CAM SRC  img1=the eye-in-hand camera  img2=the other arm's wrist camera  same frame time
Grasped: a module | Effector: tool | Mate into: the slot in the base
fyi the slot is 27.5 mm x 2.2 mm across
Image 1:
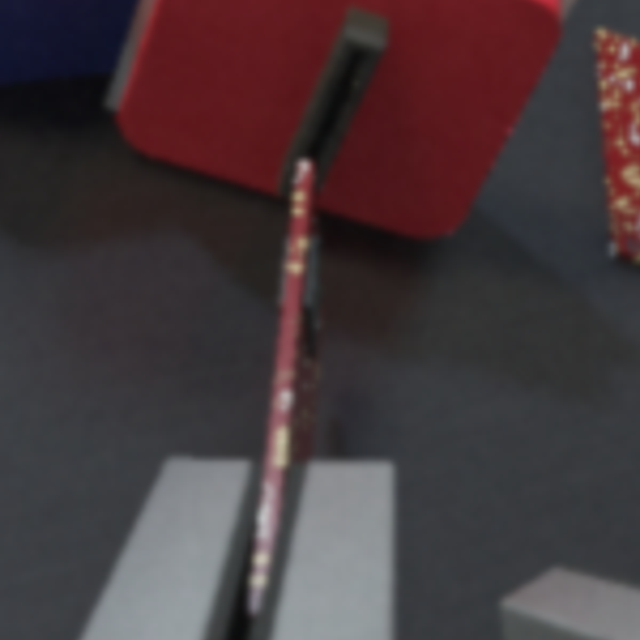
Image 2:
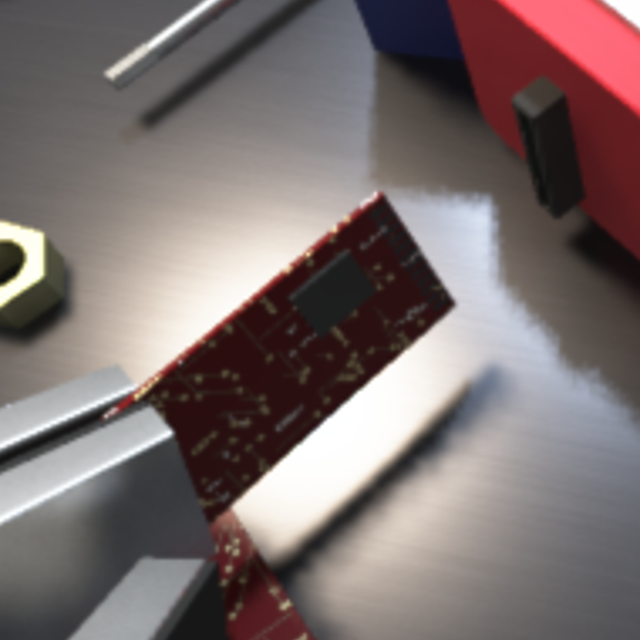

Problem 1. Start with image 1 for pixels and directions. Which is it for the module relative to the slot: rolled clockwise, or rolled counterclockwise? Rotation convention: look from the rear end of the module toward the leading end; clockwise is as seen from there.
Counterclockwise
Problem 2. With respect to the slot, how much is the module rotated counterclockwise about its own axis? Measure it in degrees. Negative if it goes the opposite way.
22
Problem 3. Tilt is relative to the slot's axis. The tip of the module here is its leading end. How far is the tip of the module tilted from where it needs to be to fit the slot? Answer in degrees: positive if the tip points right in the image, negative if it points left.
-2°
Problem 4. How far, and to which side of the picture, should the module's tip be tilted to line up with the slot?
2° to the right
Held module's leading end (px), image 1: (312, 239)
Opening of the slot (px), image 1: (329, 124)
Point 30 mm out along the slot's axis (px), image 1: (305, 272)
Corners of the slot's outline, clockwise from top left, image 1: (353, 49), (369, 54), (306, 194), (291, 190)
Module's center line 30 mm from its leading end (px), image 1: (295, 422)
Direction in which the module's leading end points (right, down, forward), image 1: [-0.03, -0.62, 0.79]
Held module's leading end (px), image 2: (420, 250)
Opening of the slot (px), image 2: (535, 163)
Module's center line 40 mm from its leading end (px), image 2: (223, 418)
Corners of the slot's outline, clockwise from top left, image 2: (518, 111), (527, 119), (549, 210), (541, 203)
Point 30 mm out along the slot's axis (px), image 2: (397, 272)
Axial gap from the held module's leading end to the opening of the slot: 24.9 mm
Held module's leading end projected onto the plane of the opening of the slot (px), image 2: (533, 160)
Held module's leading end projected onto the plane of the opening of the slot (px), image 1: (331, 119)
